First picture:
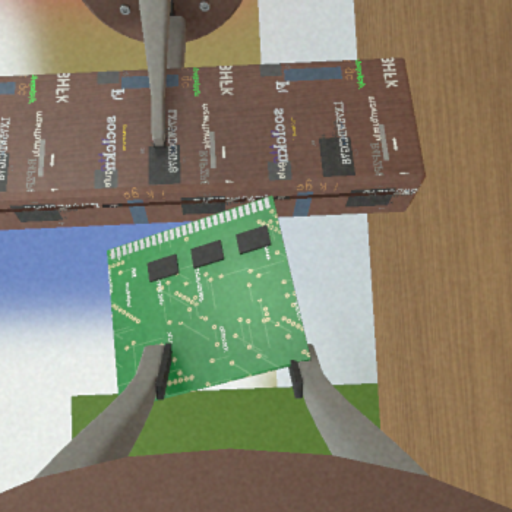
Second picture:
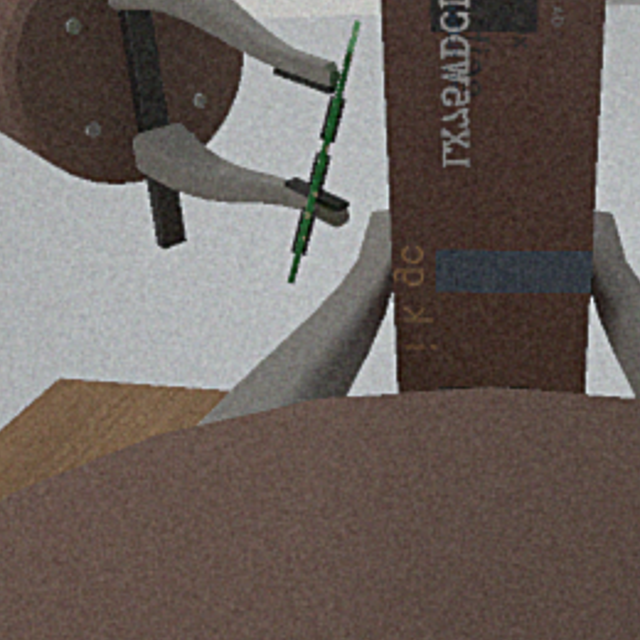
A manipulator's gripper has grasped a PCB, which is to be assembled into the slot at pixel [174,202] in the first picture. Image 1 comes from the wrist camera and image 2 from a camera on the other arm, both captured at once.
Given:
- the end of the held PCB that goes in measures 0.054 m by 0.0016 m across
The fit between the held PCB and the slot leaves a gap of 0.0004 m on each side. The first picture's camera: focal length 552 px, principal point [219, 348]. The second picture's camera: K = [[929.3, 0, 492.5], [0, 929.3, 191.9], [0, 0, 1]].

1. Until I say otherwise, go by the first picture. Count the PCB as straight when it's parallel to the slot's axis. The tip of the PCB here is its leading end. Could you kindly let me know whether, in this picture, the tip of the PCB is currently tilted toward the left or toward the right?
The tip is tilted toward the left.
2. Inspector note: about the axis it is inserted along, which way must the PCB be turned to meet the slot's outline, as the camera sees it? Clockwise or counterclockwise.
clockwise
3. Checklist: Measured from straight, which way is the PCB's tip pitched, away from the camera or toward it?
The tip is pitched 6.6° away from the camera.
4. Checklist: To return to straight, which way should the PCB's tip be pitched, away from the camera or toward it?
The tip should be pitched 6.6° toward the camera.
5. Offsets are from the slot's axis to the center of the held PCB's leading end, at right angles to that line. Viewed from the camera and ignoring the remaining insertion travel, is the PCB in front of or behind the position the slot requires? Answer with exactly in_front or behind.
in_front
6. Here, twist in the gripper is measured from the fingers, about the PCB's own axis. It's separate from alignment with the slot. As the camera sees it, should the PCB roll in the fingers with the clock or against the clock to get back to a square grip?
with the clock
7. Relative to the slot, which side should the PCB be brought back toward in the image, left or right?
Left
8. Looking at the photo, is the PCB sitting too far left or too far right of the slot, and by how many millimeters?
Too far right, 4.2 mm
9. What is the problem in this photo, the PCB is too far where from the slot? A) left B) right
B
